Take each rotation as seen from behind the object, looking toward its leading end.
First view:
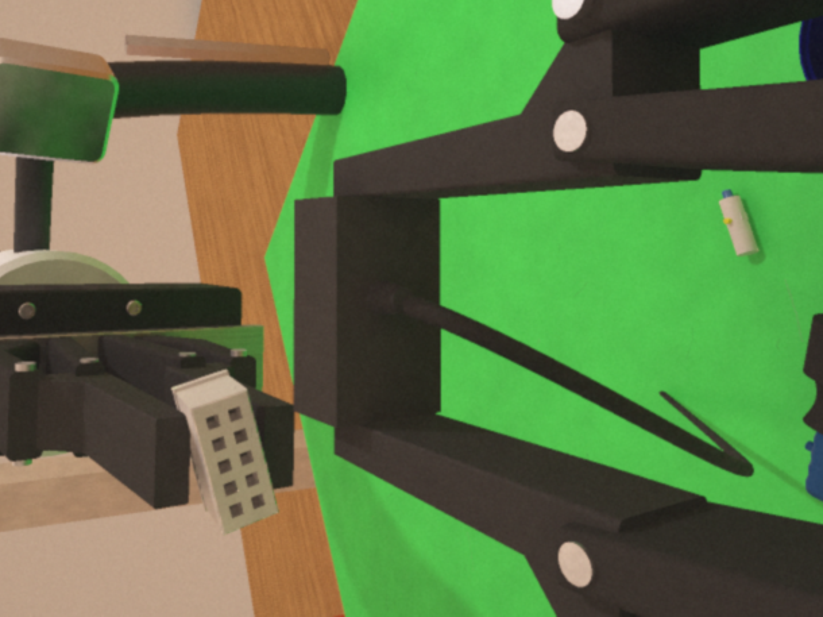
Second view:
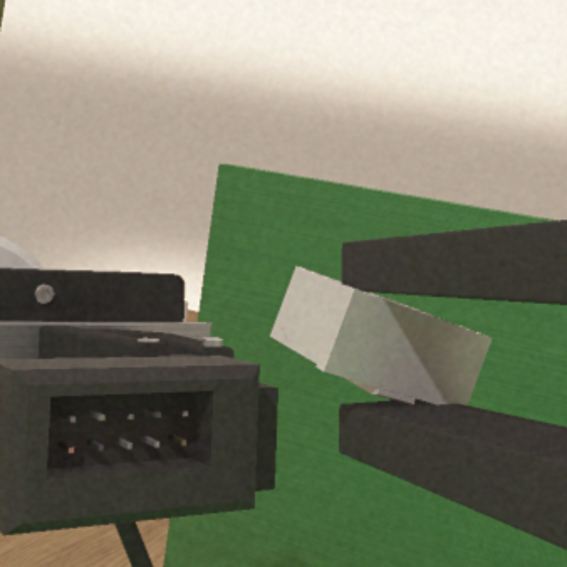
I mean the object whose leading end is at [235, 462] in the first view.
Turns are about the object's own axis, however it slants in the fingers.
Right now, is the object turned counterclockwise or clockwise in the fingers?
clockwise
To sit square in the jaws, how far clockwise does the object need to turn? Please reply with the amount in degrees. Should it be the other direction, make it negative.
-16
